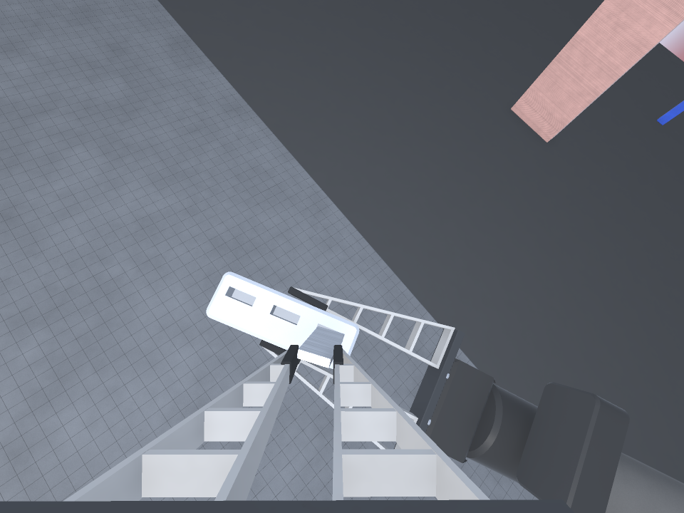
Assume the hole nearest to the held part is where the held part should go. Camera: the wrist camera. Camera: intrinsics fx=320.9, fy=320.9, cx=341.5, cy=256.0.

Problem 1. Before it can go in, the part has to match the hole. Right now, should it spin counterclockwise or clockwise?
clockwise
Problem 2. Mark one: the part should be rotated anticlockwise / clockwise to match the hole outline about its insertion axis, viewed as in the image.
clockwise
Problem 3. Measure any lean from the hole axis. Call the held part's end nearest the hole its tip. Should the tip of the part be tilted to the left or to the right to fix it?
The tip should be tilted to the left.
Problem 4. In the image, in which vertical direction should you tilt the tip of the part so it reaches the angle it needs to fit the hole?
Down
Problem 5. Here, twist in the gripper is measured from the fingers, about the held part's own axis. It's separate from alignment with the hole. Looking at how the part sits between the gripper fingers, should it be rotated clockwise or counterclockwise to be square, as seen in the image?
Counterclockwise
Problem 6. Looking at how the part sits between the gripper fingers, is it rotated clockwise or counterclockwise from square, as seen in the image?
Clockwise
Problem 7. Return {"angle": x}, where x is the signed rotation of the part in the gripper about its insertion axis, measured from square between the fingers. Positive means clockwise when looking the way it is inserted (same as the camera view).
{"angle": 13}
